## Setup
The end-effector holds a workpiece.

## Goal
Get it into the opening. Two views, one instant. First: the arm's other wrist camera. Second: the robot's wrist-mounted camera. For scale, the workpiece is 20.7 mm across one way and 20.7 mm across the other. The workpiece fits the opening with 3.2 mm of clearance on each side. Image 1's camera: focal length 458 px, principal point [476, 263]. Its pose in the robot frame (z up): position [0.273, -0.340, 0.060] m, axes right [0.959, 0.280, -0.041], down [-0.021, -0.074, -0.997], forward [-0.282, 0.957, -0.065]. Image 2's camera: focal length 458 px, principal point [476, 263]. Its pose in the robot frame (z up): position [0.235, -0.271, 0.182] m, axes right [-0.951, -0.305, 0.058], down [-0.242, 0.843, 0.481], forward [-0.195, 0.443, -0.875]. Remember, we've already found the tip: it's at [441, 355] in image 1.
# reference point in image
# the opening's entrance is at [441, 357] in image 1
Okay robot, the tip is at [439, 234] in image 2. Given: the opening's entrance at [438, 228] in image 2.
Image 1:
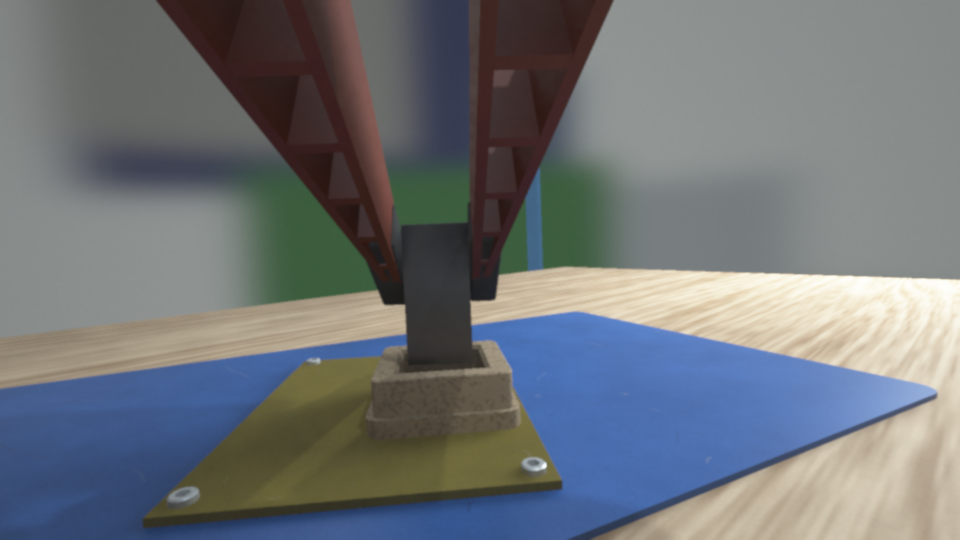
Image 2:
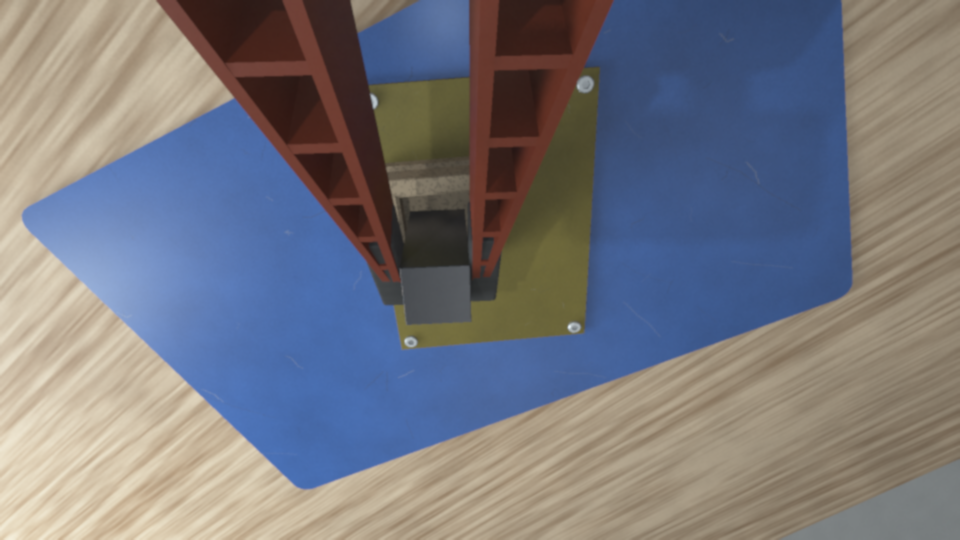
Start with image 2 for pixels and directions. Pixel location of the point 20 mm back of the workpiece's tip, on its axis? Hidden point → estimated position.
[438, 258]
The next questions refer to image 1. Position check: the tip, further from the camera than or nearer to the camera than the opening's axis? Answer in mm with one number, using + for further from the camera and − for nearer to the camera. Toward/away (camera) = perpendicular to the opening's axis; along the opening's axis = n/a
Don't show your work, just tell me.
2.4
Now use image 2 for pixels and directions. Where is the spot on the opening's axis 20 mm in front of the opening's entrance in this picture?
[437, 252]
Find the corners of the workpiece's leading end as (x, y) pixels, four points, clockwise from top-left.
[410, 210], [464, 208], [466, 256], [414, 258]
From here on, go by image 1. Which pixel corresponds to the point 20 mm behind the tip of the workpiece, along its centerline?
[439, 297]
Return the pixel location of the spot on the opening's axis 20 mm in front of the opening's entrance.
[438, 298]
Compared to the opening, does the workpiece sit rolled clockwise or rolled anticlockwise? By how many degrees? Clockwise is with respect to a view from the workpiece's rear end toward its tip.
clockwise, 2.8 deg
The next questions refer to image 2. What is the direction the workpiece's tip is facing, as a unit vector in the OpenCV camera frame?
[-0.06, -0.48, 0.88]
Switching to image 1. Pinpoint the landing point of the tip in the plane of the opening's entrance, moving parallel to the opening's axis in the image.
[441, 355]
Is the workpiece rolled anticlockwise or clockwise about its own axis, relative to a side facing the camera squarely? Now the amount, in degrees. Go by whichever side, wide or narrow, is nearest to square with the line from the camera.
clockwise, 2.5 deg
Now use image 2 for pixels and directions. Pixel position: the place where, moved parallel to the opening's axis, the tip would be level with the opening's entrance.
[439, 234]
